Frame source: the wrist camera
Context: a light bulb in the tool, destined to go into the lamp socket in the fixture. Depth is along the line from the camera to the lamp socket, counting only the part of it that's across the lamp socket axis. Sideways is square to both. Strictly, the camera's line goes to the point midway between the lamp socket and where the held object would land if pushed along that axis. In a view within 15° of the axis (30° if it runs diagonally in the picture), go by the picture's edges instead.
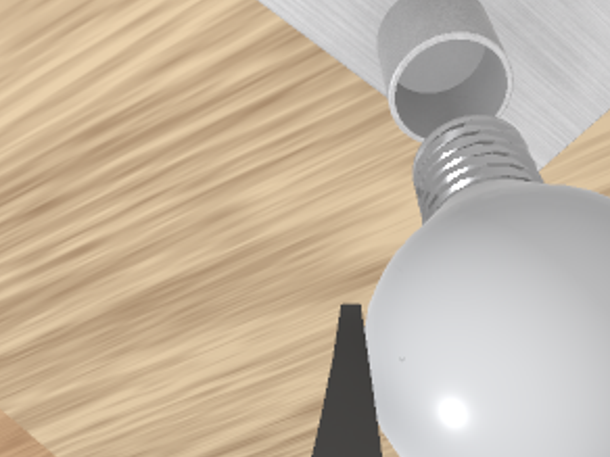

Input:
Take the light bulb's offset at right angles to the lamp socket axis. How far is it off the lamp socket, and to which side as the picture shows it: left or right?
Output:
1.3 mm to the left
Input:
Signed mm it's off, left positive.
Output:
1.3 mm
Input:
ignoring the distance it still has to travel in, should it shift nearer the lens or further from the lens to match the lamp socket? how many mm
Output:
nearer the lens, 2.2 mm
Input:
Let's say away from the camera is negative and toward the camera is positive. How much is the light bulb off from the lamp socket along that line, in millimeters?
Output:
-2.2 mm
